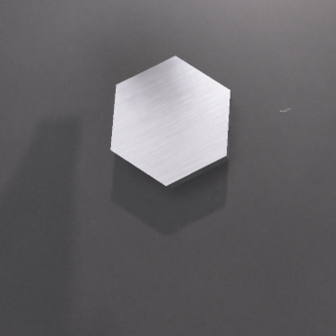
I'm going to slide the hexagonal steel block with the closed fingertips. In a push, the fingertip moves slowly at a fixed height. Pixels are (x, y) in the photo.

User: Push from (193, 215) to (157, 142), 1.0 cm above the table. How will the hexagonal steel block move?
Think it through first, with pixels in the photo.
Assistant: In the photo, it goes mostly up.
The center of mass is at (173, 123).
The push's line passes left of the center of mass.
Pushing up, left of the center of mass, turns it clockwise.
Answer: It slides, and turns clockwise by about 30° (seen from above).
